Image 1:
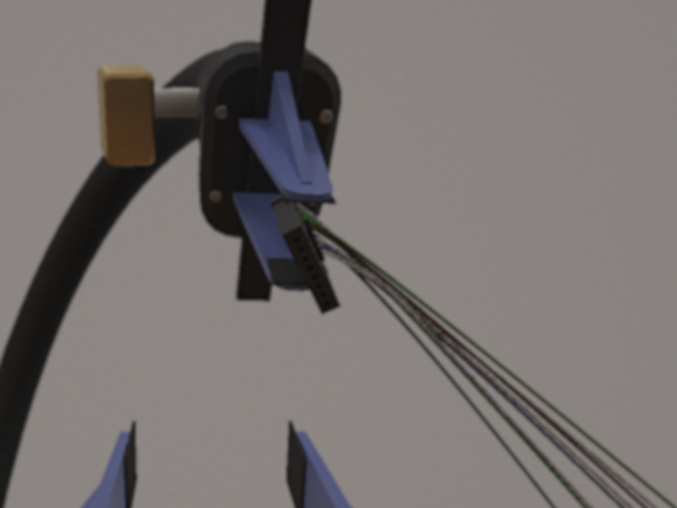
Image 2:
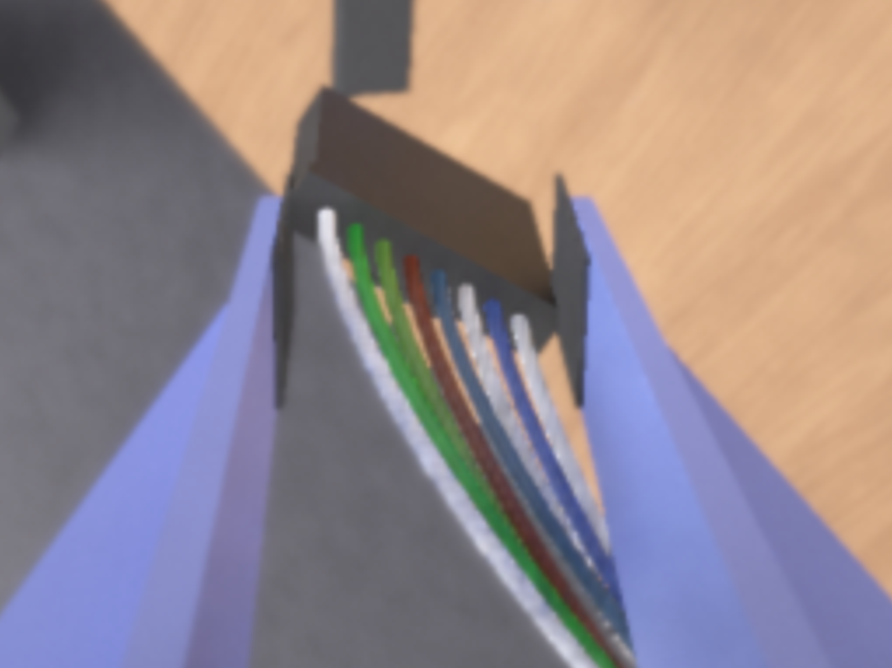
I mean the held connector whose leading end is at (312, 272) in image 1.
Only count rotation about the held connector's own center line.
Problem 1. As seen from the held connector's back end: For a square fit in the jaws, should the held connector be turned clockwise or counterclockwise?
counterclockwise
